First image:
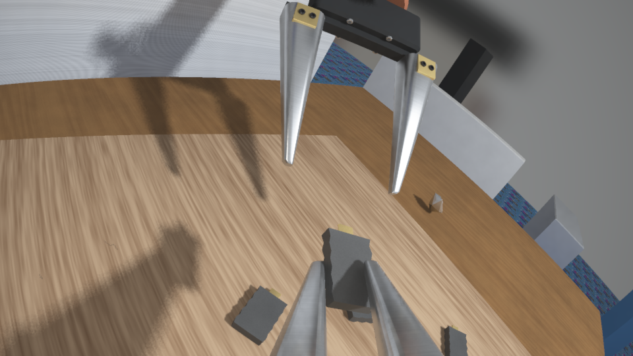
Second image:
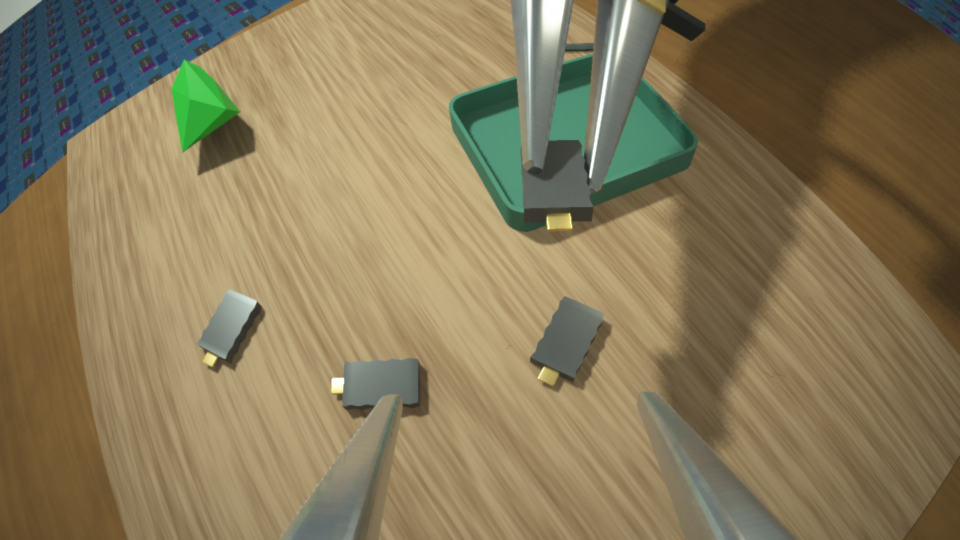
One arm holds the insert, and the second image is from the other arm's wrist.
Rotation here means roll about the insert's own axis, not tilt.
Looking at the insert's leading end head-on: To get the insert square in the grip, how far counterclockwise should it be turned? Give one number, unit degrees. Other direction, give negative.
-27.5
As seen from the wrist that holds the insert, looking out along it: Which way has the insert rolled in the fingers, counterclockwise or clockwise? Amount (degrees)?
27.5° clockwise
